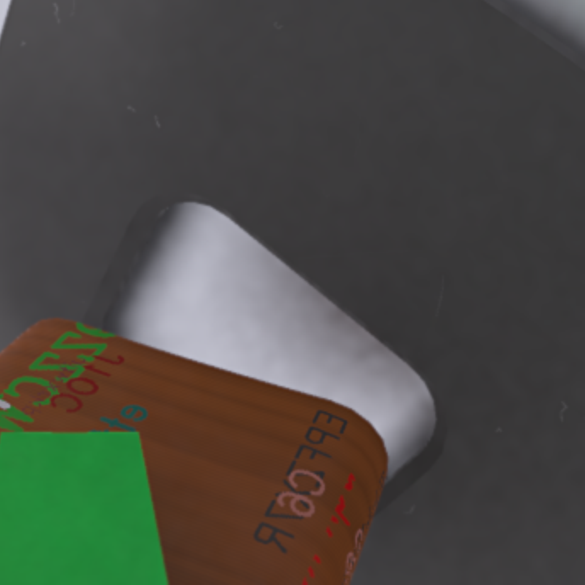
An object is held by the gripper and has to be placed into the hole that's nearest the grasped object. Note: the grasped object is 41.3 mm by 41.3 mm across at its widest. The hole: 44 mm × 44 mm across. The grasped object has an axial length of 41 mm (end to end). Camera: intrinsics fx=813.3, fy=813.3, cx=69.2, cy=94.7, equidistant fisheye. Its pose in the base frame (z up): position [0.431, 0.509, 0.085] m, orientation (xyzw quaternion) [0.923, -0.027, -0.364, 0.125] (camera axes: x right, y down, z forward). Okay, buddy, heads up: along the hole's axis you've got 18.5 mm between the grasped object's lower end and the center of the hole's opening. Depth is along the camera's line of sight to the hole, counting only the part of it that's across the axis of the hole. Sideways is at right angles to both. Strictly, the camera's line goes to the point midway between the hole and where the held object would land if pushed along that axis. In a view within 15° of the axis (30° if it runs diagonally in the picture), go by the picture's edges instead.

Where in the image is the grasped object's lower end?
(180, 503)

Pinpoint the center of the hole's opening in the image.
(229, 405)

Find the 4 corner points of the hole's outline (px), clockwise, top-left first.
(167, 179), (459, 419), (274, 578), (63, 384)

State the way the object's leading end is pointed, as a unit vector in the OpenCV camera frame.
[0.52, -0.28, 0.81]

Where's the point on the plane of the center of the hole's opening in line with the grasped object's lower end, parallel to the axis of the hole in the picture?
(265, 417)

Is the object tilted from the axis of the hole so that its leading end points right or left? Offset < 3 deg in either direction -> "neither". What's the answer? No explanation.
left

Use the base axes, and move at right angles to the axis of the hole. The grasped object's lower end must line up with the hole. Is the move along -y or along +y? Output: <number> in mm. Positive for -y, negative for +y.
0

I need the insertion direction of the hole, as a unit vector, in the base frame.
[0.00, 0.00, -1.00]

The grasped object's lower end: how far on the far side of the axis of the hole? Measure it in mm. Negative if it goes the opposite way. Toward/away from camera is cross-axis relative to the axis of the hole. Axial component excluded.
-3

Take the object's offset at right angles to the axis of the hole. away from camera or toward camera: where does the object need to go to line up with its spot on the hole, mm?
away from camera, 3 mm

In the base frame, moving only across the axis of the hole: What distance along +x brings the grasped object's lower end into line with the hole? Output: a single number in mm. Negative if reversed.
-5

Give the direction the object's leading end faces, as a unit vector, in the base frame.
[-0.18, 0.02, -0.98]

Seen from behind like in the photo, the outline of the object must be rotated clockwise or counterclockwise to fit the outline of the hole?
clockwise

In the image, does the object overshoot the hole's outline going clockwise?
No.

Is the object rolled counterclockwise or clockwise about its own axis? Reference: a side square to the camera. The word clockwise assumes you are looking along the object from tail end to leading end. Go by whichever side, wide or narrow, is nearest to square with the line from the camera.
counterclockwise
